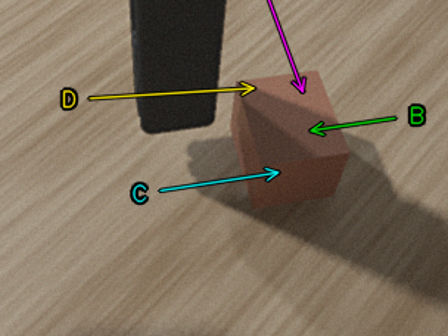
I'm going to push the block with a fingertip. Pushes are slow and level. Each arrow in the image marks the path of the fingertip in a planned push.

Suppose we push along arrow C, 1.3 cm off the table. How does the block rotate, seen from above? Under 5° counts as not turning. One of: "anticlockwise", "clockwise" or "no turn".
anticlockwise
